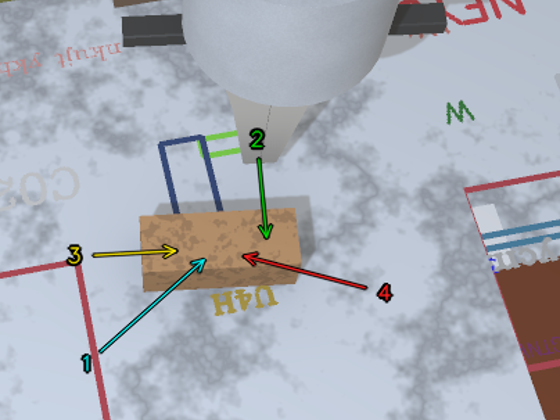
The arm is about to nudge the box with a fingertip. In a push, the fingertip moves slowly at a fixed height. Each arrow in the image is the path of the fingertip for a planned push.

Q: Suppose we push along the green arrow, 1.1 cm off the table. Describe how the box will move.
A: It slides, and turns clockwise by about 15° (seen from above).
